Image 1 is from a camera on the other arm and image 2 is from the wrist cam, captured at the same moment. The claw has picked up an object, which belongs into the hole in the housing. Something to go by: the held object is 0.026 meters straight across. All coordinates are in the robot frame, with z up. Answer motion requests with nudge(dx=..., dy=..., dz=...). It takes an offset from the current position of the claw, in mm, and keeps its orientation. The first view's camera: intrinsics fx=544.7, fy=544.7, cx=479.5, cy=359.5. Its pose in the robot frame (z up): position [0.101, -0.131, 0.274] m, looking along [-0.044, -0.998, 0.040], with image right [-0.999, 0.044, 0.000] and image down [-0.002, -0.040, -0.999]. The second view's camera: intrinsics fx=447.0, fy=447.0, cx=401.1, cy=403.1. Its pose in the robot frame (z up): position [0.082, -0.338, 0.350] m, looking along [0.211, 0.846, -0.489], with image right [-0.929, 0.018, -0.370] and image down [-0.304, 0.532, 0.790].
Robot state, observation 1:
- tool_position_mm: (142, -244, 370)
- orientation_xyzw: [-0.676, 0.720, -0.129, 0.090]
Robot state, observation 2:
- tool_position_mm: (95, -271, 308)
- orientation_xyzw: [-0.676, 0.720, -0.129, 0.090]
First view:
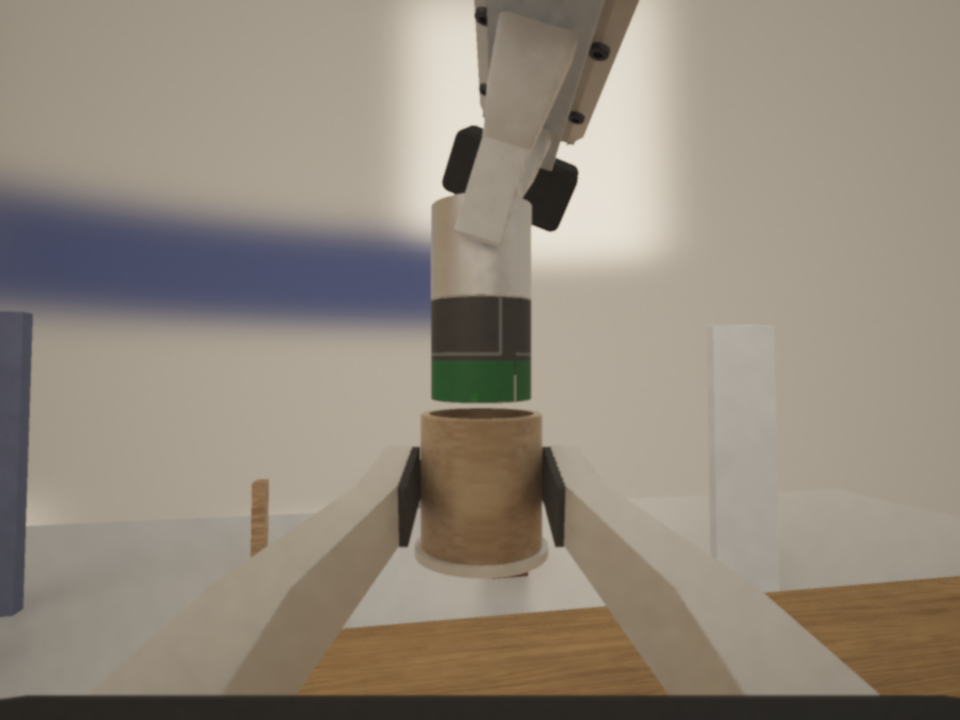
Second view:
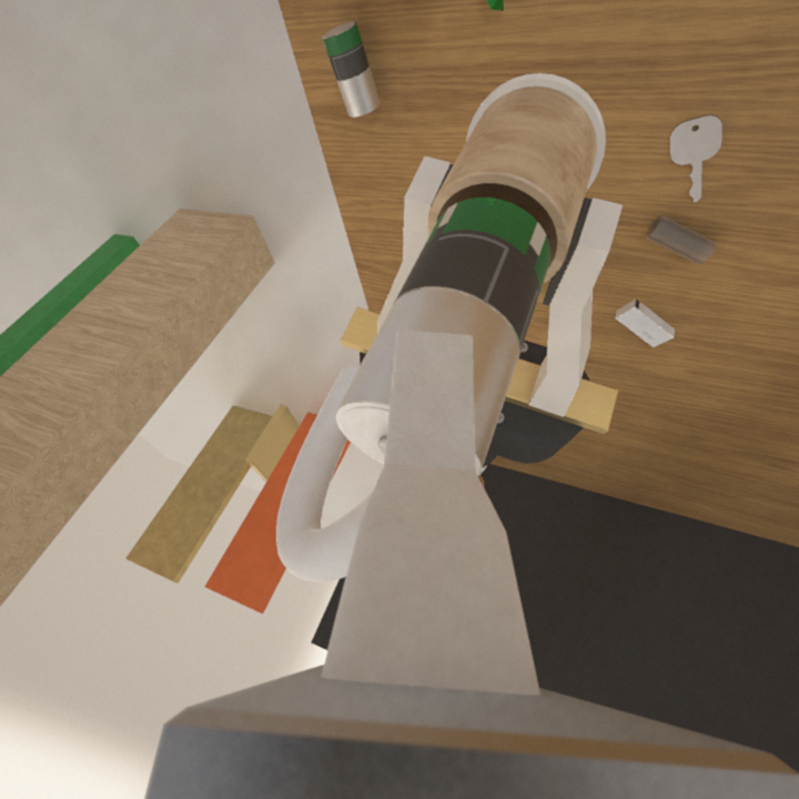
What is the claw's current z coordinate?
308
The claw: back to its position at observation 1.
nudge(dx=47, dy=27, dz=62)
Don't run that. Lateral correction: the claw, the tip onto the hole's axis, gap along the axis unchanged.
nudge(dx=0, dy=0, dz=0)
